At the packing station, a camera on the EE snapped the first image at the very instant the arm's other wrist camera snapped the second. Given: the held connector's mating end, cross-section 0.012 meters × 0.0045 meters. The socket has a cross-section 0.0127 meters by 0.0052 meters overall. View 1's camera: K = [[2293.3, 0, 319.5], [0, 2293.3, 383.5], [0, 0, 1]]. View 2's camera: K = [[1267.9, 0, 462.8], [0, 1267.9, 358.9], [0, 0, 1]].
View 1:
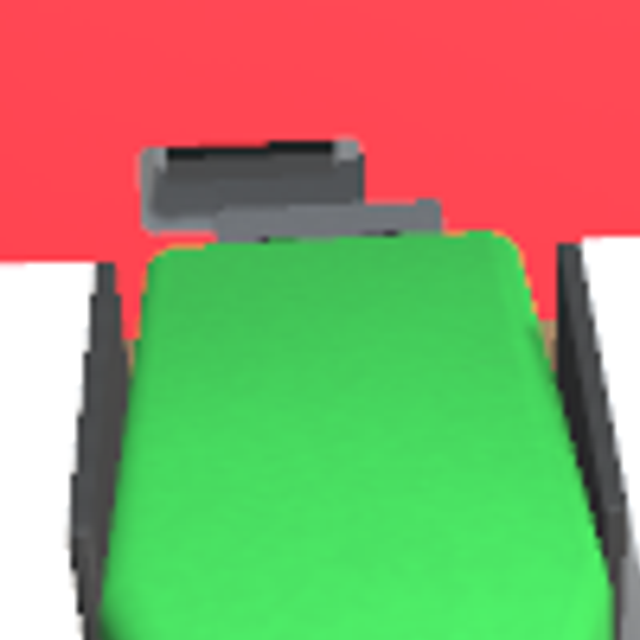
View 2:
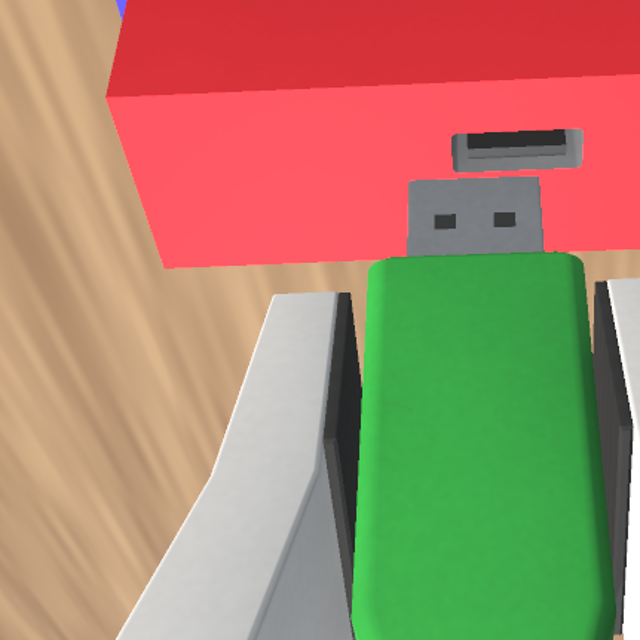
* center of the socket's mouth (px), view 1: [251, 187]
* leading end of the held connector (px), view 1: [329, 242]
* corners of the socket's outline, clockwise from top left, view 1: [135, 148], [362, 137], [366, 225], [143, 235]
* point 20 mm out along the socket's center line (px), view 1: [244, 318]
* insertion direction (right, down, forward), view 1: [-0.01, -0.40, 0.92]
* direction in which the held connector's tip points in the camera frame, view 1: [-0.02, -0.42, 0.91]
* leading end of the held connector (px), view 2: [474, 193]
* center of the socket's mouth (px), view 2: [517, 151]
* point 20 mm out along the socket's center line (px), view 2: [528, 311]
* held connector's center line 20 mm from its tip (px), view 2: [478, 363]
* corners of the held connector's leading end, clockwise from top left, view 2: [408, 178], [539, 173], [539, 208], [411, 213]
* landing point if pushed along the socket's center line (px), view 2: [472, 144]
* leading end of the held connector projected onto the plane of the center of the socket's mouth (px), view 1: [328, 202]

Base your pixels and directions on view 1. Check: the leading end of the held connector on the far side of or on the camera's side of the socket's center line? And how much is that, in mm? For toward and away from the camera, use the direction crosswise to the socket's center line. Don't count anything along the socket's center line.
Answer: 0.9 mm to the far side

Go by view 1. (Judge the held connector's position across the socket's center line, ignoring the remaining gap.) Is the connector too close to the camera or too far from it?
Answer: Too far

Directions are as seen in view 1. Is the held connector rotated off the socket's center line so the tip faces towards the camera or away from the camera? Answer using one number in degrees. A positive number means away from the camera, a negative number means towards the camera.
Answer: -1

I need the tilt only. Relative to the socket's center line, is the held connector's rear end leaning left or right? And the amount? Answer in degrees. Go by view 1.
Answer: 1° right

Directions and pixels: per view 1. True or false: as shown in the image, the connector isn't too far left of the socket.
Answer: True

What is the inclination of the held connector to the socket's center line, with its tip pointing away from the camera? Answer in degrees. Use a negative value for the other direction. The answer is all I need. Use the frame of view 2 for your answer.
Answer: 1
